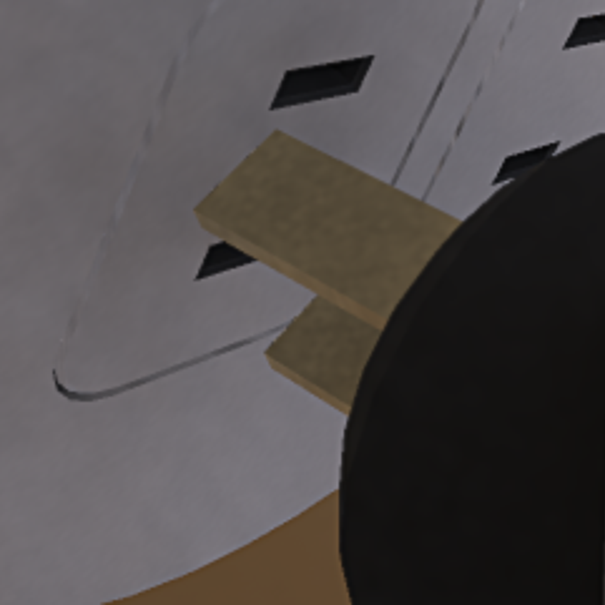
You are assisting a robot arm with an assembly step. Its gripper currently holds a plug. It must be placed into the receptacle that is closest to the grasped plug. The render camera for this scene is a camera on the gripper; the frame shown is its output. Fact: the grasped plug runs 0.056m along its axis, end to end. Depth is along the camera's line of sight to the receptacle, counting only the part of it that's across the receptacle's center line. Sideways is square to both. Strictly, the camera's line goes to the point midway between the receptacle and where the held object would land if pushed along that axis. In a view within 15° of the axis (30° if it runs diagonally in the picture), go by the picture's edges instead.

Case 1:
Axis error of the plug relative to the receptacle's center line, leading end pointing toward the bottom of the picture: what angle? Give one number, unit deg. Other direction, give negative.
12
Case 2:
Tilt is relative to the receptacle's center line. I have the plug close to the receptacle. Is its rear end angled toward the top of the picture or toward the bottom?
Top
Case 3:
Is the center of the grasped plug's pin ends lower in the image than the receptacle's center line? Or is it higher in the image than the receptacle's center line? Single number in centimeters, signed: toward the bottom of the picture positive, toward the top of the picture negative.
0.39
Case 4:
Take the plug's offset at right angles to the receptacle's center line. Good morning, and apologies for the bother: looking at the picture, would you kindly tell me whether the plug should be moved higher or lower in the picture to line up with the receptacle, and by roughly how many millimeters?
Higher, by 3.9 mm
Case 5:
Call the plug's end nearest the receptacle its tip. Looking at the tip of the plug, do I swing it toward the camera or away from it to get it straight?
Toward
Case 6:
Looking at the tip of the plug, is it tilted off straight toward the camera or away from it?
Away
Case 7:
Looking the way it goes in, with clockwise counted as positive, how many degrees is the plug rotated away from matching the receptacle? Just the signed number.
-35
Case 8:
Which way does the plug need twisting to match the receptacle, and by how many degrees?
Clockwise, 35°
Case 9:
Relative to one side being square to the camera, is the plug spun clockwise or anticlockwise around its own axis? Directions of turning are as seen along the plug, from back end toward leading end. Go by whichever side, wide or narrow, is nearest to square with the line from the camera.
Clockwise
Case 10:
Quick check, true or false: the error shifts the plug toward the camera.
True
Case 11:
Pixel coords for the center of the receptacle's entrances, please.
(285, 167)
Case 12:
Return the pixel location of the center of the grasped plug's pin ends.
(269, 250)
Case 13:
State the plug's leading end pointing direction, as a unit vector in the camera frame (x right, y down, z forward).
[-0.78, -0.30, 0.55]
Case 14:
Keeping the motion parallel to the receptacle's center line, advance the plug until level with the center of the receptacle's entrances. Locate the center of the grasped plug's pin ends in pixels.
(215, 196)
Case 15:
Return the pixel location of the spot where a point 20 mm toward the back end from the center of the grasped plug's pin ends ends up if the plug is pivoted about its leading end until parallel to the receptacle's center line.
(524, 506)
